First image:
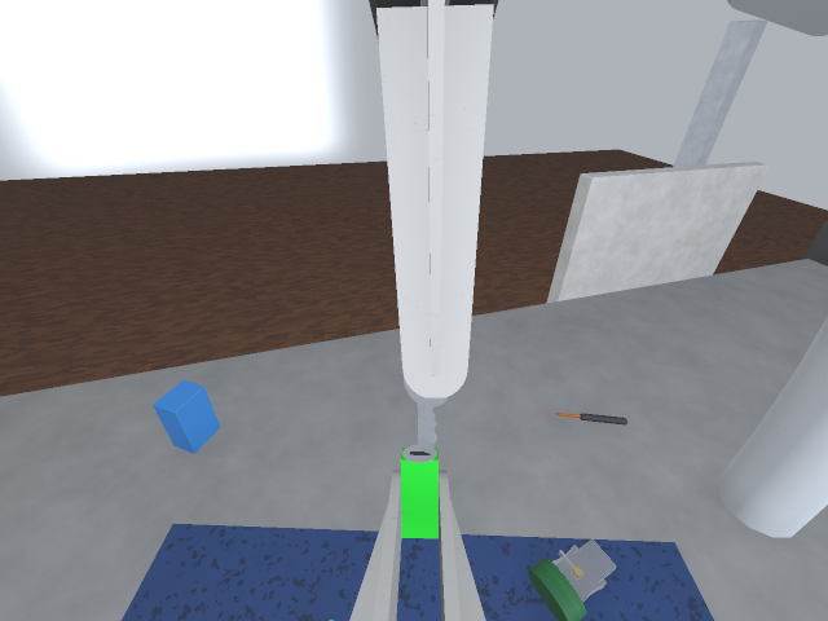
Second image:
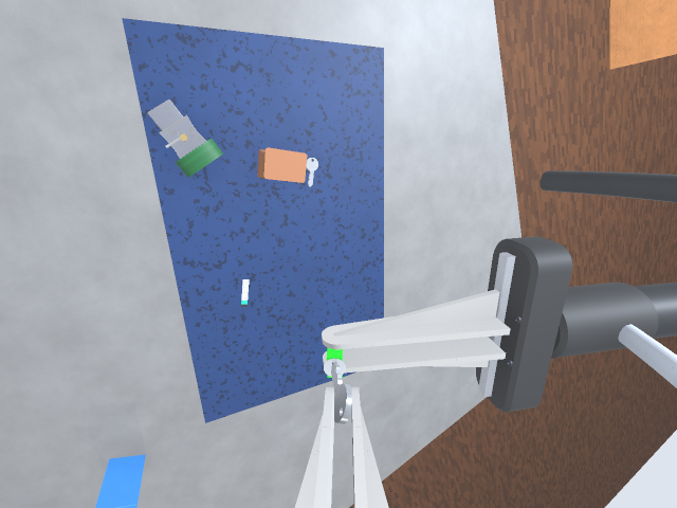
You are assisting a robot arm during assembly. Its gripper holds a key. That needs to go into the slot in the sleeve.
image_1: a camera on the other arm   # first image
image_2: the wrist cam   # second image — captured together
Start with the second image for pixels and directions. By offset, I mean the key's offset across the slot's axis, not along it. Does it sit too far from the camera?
No.
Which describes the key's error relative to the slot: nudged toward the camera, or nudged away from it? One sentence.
It's nudged toward the camera.
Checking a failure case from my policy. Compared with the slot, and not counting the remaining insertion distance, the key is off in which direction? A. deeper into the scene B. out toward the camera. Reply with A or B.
B
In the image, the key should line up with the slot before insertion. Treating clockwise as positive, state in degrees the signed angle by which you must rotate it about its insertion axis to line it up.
-23°
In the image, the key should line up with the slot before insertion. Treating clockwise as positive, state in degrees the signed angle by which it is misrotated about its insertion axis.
+23°
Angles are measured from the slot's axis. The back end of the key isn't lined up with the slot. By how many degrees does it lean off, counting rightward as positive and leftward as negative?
+10°
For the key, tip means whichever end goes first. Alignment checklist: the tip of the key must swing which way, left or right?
right
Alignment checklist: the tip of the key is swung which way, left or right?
left
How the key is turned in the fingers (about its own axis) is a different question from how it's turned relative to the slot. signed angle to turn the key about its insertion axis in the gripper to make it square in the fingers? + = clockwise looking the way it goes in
-23°
